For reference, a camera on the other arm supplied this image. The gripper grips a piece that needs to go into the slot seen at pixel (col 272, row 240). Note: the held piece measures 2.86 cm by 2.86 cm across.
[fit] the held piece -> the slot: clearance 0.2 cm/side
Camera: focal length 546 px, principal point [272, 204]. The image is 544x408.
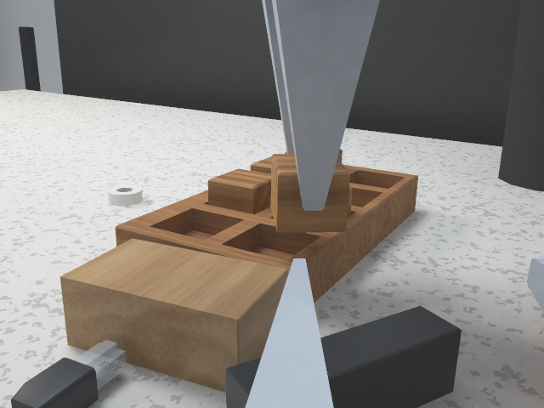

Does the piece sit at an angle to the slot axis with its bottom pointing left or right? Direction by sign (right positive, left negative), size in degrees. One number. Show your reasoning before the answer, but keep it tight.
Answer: Bottom at [306, 220]
10 mm back along its center line: [307, 198]
If it were straight, that would be at [307, 198]
The difference has a component of 0.0 px right
At about 2.35 px/mm, that's 0.0 / 2.35 = 0.0 mm
Its top leans asin(0.0 / 10) = 0° that way
Answer: 0
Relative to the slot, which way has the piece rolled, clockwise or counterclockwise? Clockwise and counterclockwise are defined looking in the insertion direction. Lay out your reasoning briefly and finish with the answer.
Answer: Across its bottom, its midline runs from [275, 220] to [337, 219]
Matched to the slot, that would run from [279, 213] to [334, 226]
So it's rolled about 36° counterclockwise
Answer: Counterclockwise
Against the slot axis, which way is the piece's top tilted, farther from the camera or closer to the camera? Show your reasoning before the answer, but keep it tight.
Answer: Bottom at [306, 220]
10 mm back along its center line: [307, 198]
If it were straight, that would be at [307, 198]
The difference has a component of 0.3 px closer to the camera
At about 0.7 px/mm, that's 0.3 / 0.7 = 0.4 mm
Its top leans asin(0.4 / 10) = 2° that way, so its bottom points farther from the camera
Answer: Closer
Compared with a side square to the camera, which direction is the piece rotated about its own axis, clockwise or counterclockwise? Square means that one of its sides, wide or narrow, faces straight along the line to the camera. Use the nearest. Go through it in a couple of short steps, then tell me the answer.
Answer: Across its bottom, its midline runs from [275, 220] to [337, 219]
Square to the camera, that would run from [275, 218] to [337, 221]
So it's rolled about 9° counterclockwise
Answer: Counterclockwise
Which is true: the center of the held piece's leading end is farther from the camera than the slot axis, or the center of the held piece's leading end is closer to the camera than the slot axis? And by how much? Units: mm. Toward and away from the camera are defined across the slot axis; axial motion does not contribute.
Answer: Closer, 4.7 mm
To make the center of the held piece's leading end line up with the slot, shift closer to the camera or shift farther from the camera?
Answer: Farther
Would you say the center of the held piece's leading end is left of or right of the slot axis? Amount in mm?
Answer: Right, 14.8 mm
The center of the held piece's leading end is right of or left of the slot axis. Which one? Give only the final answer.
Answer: Right
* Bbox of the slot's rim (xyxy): [221, 223, 321, 260]
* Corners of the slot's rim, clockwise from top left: [221, 244], [260, 223], [321, 236], [286, 260]
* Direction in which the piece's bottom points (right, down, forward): [-0.01, 0.94, 0.35]
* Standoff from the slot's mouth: 11.7 mm
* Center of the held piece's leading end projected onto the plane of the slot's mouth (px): [305, 245]
